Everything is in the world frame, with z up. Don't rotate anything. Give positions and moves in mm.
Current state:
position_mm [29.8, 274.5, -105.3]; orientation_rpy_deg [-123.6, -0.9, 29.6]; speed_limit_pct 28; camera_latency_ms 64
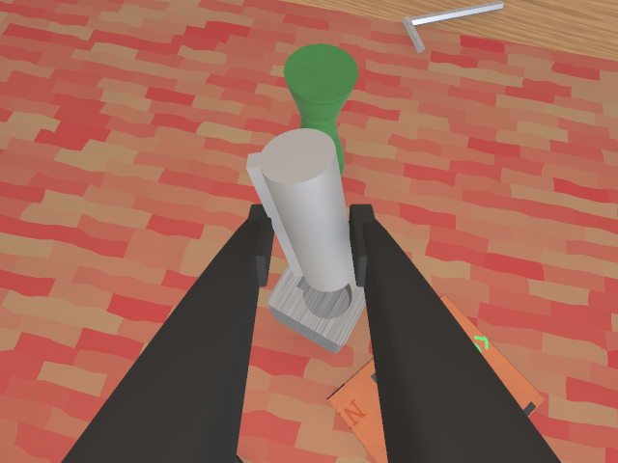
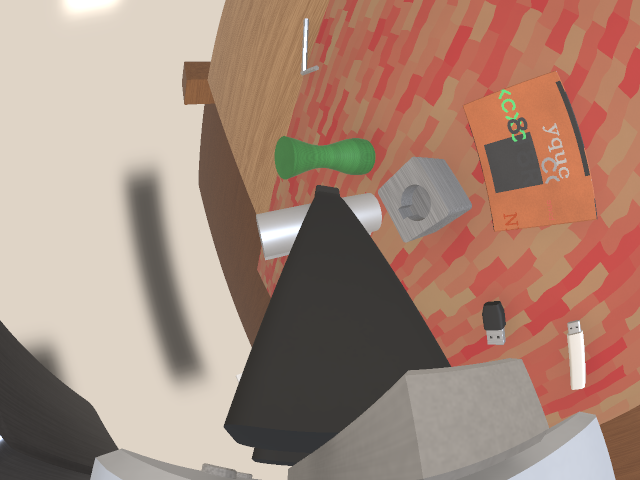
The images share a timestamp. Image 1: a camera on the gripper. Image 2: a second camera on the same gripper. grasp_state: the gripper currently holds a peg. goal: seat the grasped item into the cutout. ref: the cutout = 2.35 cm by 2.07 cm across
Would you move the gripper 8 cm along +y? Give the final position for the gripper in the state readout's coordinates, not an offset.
[29.8, 354.5, -105.3]
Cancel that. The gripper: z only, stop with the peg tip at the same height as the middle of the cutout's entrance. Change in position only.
[0.0, 0.0, -34.8]
